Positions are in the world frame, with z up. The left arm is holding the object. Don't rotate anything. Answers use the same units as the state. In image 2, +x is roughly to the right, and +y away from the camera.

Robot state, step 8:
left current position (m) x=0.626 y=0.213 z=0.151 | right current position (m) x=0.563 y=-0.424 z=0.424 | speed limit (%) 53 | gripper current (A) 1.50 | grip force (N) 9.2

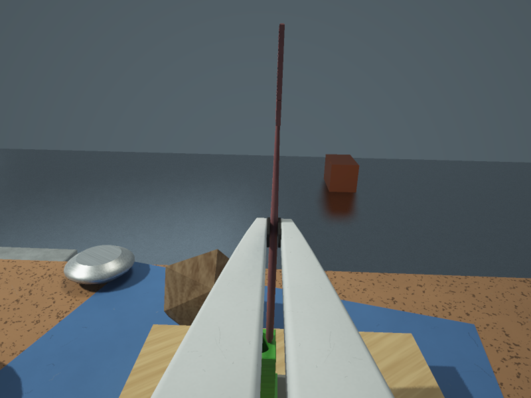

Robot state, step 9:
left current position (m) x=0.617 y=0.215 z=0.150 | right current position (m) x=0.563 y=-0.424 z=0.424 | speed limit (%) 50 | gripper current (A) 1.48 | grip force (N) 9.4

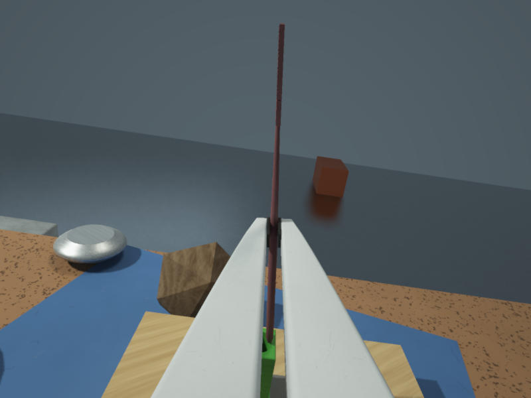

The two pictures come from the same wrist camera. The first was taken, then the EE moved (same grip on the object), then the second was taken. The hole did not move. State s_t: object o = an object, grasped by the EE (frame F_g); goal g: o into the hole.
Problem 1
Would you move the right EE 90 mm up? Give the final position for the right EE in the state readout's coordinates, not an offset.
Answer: x=0.563 y=-0.424 z=0.514
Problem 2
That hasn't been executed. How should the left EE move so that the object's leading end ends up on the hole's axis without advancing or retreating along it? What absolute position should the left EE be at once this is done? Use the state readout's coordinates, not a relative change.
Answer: x=0.612 y=0.213 z=0.150
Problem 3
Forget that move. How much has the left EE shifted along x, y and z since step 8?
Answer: x=-0.009 y=0.002 z=-0.001
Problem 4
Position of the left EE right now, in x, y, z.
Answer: x=0.617 y=0.215 z=0.150
